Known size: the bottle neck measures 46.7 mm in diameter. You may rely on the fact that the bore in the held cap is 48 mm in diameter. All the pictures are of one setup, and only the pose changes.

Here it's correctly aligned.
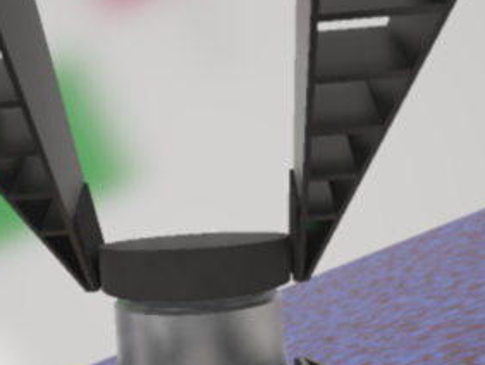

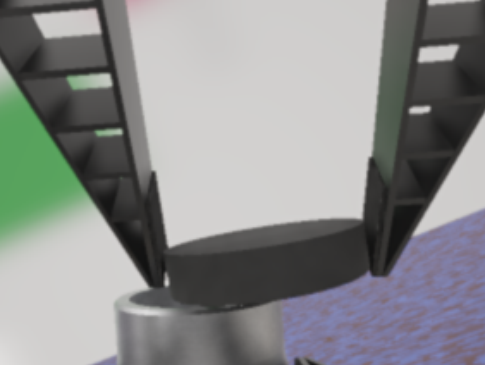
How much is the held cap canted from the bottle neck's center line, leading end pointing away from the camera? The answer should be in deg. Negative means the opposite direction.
1.2
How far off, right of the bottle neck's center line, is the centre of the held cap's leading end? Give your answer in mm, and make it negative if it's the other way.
19
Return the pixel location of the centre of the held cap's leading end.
[268, 280]

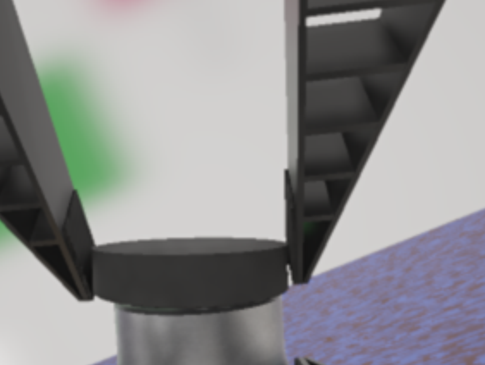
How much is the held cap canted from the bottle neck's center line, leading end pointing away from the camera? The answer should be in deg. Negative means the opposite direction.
0.0
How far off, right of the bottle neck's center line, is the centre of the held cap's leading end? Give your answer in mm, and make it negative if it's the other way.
-2
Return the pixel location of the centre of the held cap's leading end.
[191, 289]

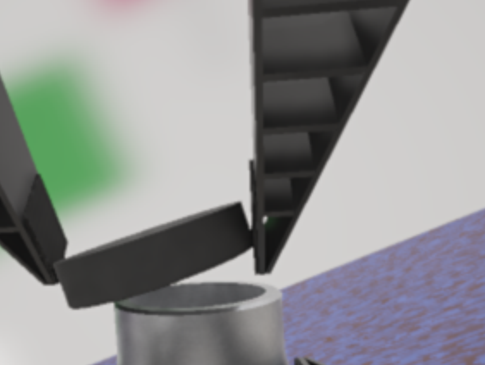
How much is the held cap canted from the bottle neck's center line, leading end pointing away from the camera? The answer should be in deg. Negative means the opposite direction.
-0.7
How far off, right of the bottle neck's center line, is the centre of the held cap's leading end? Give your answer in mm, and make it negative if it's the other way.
-9
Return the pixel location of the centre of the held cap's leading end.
[162, 274]

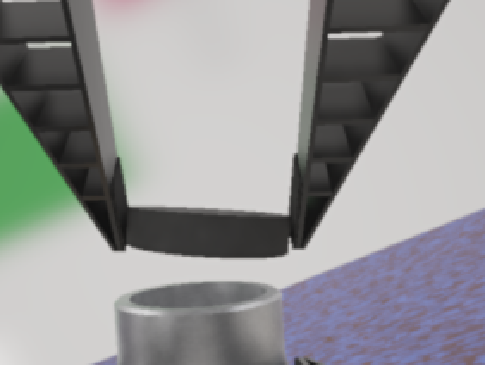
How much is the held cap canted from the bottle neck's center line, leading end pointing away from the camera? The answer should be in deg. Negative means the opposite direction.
0.7
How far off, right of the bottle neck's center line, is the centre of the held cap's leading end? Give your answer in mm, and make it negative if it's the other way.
4
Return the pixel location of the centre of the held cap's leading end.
[207, 248]

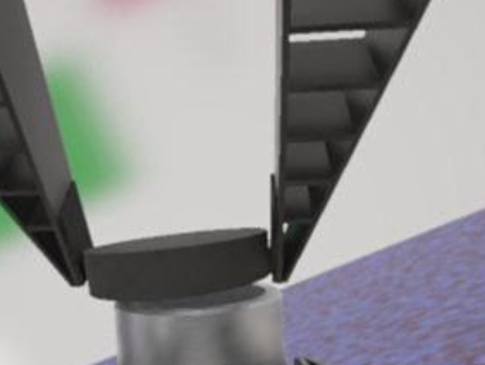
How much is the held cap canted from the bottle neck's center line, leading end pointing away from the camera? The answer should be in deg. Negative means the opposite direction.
0.1
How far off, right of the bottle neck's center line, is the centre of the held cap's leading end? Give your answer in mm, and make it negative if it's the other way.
-4
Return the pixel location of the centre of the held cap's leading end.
[181, 281]

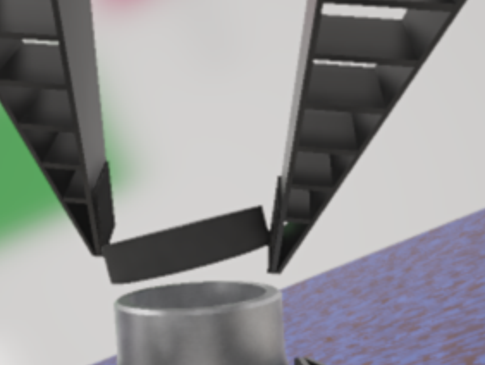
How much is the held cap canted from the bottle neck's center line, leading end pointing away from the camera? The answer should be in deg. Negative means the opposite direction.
-2.1
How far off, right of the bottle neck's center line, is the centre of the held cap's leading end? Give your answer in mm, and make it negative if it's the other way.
-1
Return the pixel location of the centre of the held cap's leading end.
[191, 262]

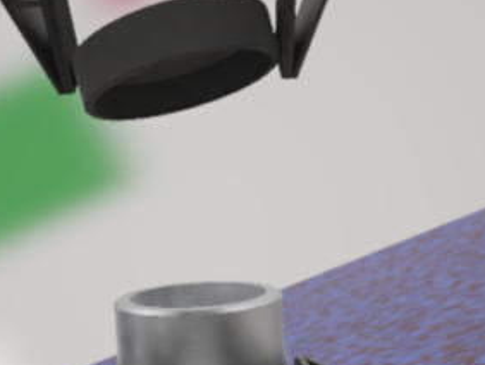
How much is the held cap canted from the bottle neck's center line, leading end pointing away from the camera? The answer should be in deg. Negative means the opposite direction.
-4.1
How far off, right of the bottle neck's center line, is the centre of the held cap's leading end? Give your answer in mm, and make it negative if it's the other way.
0
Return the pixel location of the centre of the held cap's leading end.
[183, 88]
